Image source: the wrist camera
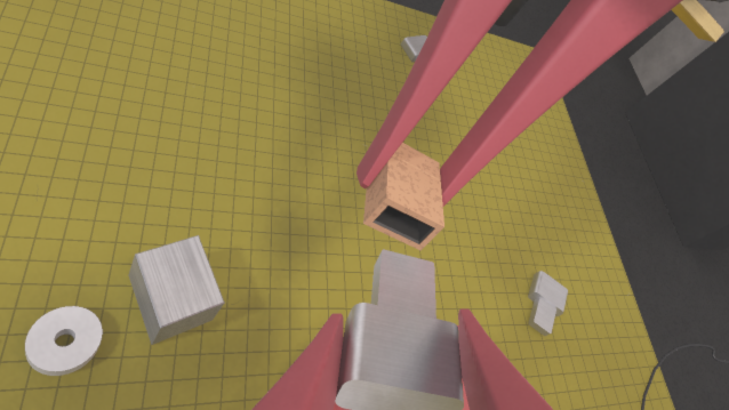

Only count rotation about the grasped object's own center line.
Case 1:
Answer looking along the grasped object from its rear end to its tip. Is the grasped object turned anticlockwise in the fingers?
no
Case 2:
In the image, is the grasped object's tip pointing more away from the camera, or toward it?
away
